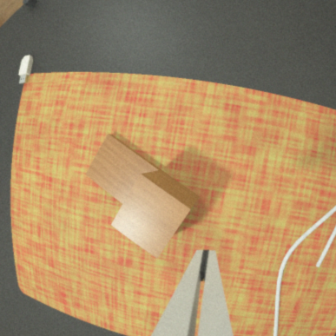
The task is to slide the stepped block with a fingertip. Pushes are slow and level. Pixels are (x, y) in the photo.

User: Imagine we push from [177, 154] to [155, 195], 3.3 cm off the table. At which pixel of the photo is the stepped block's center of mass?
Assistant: [150, 201]

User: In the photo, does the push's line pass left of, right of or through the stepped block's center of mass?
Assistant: Through it

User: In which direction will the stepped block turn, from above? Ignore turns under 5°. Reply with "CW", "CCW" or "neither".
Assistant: neither
